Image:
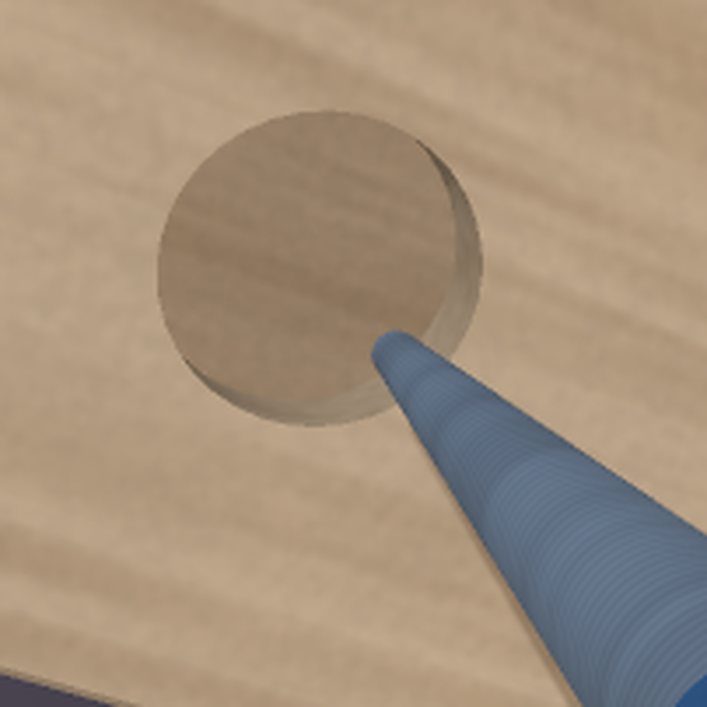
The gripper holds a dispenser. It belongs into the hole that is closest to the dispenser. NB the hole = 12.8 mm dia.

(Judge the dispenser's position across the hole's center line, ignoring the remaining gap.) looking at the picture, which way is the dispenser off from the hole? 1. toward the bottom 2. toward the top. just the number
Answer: 1
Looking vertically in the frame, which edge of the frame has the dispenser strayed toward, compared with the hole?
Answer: The bottom edge
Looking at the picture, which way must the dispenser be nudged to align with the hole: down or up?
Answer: Up
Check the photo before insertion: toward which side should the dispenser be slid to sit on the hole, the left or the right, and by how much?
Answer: The left, 0.7 mm
